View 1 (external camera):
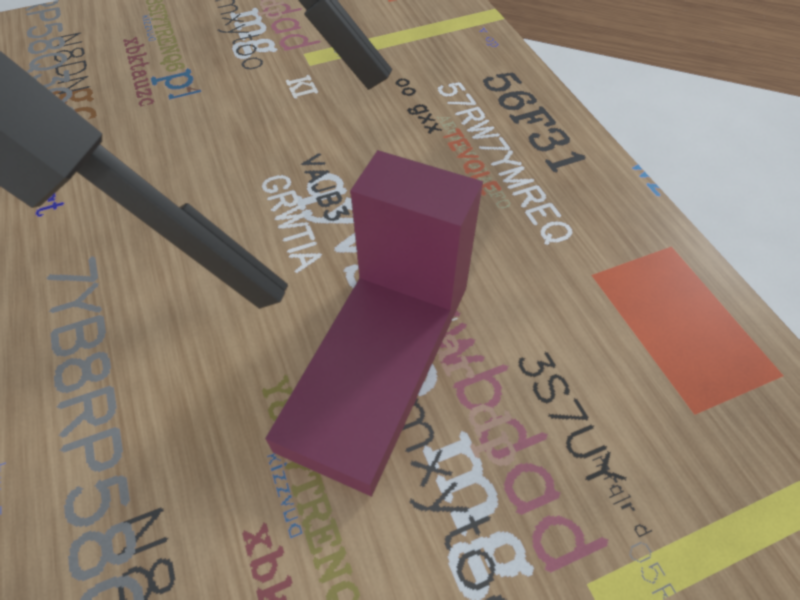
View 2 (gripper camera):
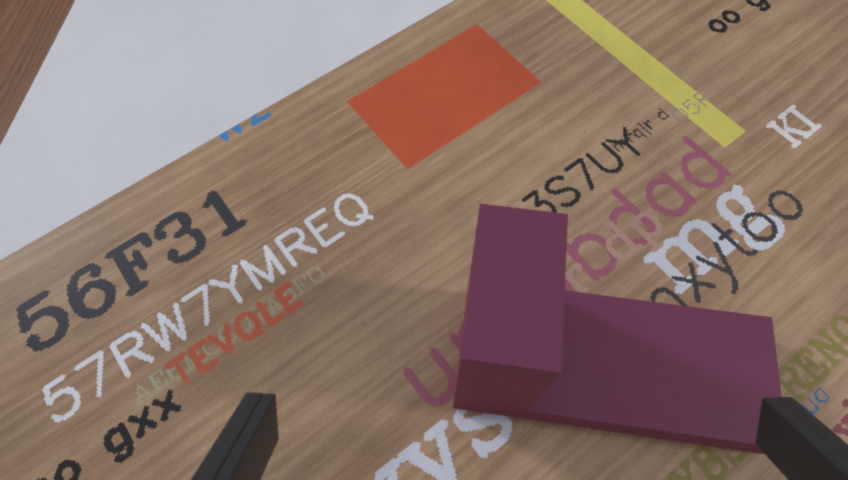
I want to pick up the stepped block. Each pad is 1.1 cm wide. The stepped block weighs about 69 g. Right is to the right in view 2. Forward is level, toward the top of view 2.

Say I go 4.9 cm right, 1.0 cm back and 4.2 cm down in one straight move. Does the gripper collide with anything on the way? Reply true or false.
false
